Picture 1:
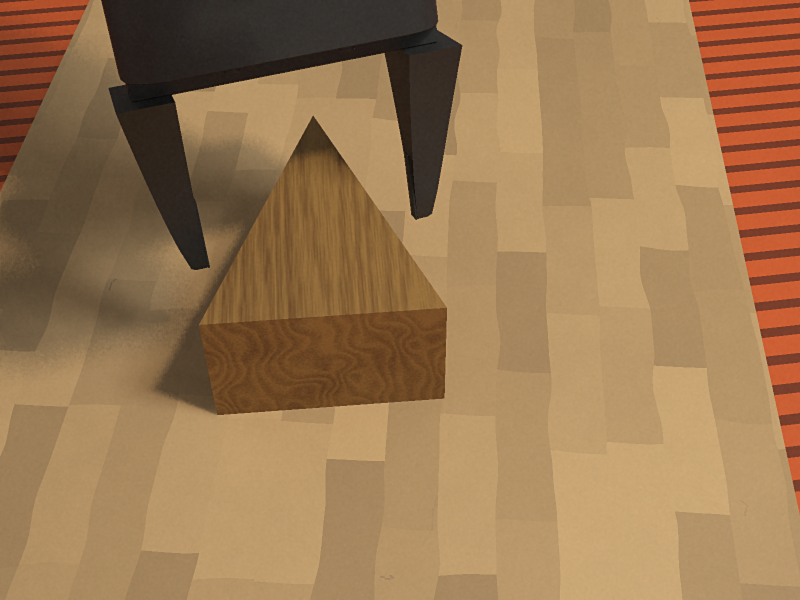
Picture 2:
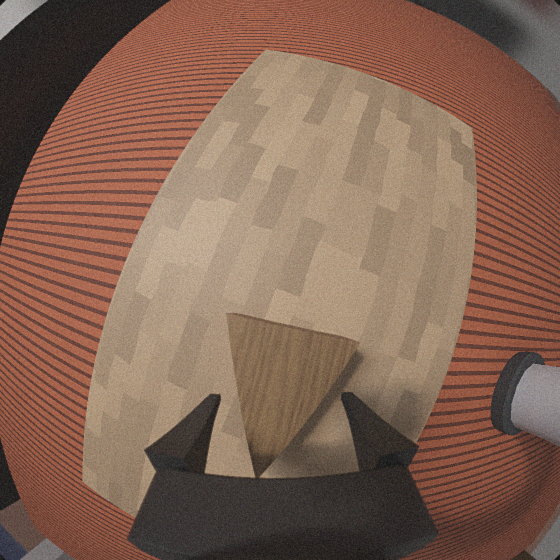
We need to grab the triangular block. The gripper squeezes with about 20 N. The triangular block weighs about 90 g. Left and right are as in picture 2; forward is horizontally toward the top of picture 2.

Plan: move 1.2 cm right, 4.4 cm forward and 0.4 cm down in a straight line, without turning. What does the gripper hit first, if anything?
The triangular block
